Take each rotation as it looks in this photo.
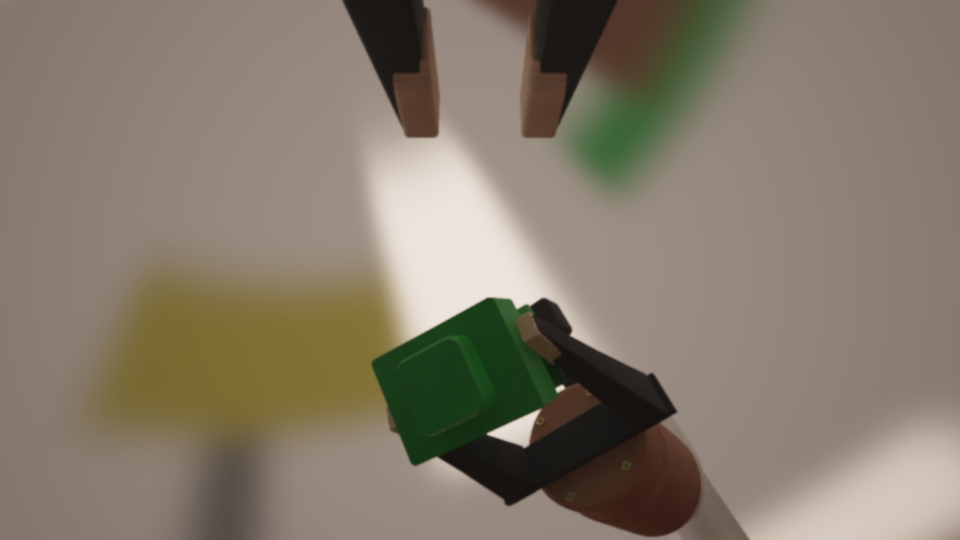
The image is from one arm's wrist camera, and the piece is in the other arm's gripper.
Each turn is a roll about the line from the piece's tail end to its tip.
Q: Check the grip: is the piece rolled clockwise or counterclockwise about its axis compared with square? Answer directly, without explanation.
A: Clockwise

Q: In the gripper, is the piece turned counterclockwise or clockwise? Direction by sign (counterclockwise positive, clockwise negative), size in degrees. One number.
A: -6
